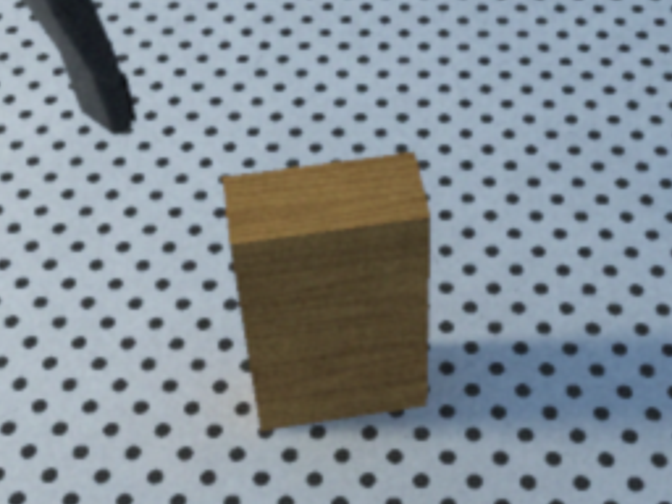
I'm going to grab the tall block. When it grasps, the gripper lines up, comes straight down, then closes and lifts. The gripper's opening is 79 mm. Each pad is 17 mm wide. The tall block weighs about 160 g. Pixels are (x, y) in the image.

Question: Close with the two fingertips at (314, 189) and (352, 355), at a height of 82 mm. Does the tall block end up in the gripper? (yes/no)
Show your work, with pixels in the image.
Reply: Way in: clear.
The fingers overlap it by 40 mm from their tips.
Width at the pads: 31 mm
Once gripped, the pads press on it head-on.
Weight: about 160 g
Center of mass: (332, 300), 1 mm horizontally from the middle of where it's gripped
The pads can hold that.
Answer: yes
